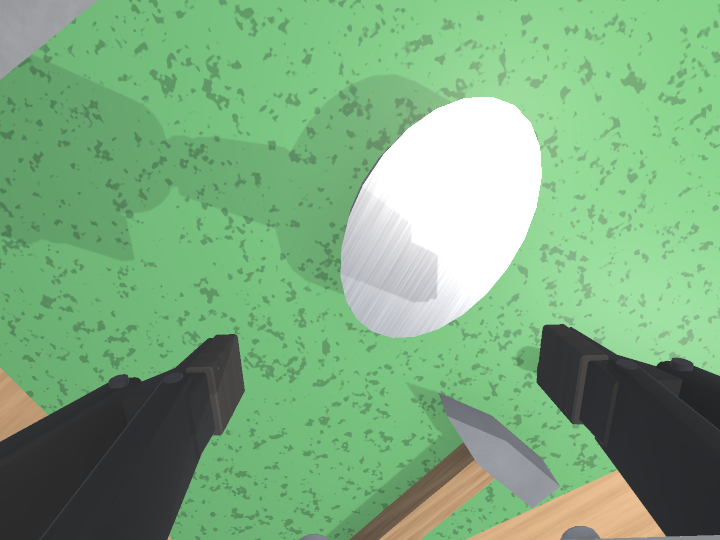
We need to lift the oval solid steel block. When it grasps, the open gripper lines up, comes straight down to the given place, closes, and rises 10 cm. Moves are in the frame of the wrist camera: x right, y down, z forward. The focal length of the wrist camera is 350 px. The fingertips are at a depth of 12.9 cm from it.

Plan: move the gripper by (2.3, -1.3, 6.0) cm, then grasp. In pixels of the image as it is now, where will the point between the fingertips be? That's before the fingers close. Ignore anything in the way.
(422, 306)

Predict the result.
It slips out of the fingers as they lift.

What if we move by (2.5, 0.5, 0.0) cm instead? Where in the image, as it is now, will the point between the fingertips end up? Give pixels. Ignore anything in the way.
(458, 371)

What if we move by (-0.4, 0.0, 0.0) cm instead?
(380, 359)
